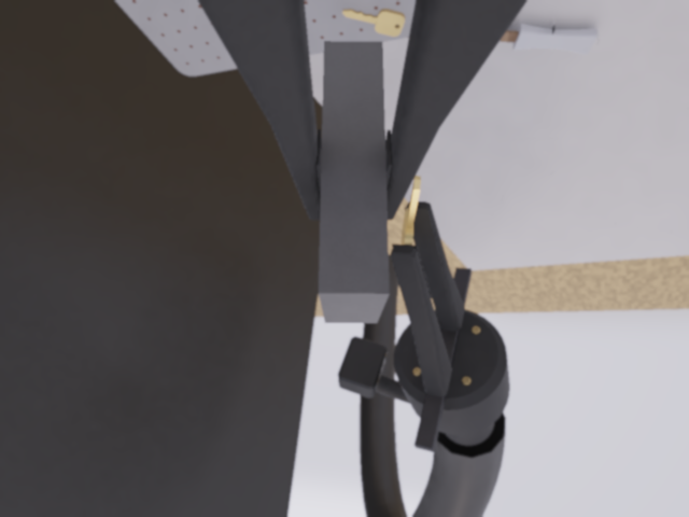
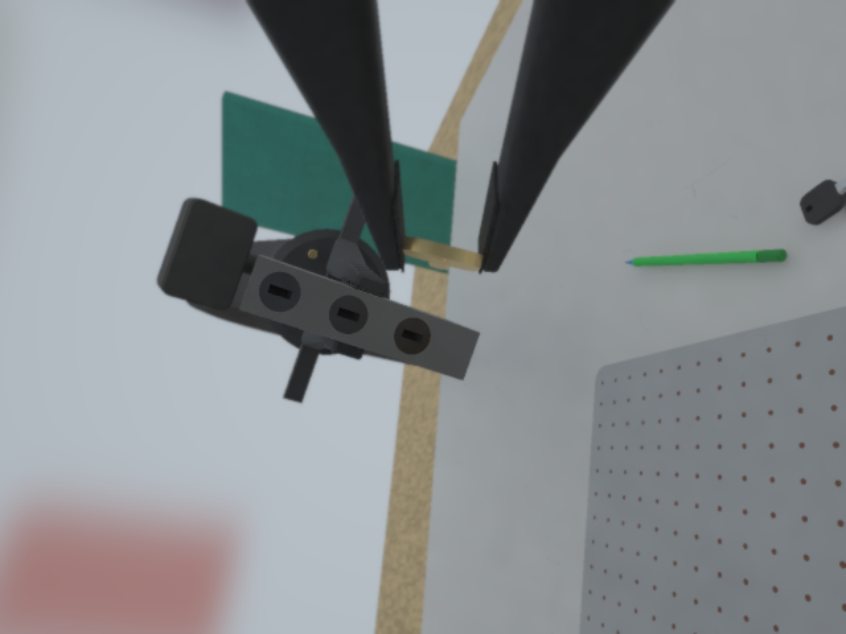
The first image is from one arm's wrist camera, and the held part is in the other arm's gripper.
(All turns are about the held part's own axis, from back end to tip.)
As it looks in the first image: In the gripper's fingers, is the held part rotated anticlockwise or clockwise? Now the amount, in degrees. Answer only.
12.8° anticlockwise
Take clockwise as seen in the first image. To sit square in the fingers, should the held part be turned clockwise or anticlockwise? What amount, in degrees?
12.8° clockwise
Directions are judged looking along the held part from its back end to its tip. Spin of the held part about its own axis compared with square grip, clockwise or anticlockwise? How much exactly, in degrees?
12.8° clockwise
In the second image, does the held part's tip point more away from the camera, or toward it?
away
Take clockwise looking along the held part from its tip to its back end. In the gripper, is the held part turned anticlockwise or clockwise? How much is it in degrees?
12.8° anticlockwise
